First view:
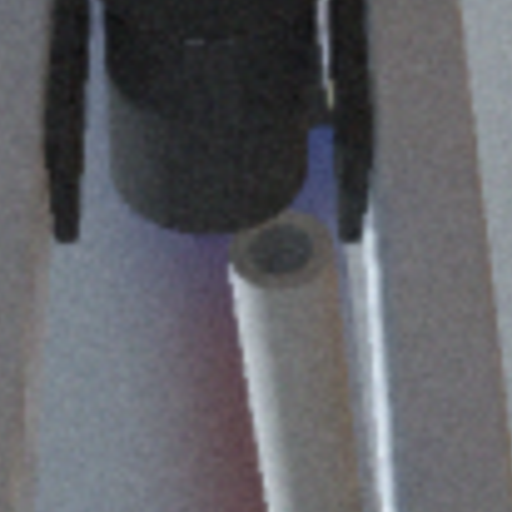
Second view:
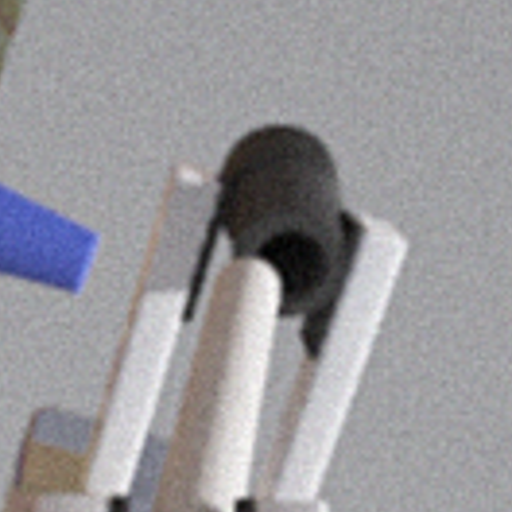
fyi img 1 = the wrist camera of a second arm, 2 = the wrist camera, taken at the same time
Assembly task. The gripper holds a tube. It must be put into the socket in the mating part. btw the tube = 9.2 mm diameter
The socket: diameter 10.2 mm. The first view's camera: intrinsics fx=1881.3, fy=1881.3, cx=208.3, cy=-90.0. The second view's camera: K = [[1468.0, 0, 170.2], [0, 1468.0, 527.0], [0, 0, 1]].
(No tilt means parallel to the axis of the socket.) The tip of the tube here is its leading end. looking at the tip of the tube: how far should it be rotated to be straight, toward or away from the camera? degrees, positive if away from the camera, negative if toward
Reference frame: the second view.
-3°
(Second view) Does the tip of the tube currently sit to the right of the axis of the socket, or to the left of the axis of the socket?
Left
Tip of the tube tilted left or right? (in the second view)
Right
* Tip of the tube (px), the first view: [280, 249]
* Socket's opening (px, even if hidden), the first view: [208, 161]
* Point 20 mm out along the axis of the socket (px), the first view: [208, 318]
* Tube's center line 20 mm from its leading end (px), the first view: [300, 395]
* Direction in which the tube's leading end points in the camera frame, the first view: [-0.11, -0.78, -0.61]
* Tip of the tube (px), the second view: [245, 289]
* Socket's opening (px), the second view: [288, 265]
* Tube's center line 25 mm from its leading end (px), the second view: [229, 363]
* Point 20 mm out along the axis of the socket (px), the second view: [295, 324]
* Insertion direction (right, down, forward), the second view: [0.02, -0.55, 0.84]
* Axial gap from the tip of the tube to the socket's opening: 0.009 m
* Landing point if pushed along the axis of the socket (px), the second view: [244, 263]
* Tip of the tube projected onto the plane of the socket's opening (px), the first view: [283, 175]
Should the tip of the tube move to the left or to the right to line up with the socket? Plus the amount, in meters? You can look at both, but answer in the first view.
0.006 m left
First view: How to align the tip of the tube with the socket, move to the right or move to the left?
Left
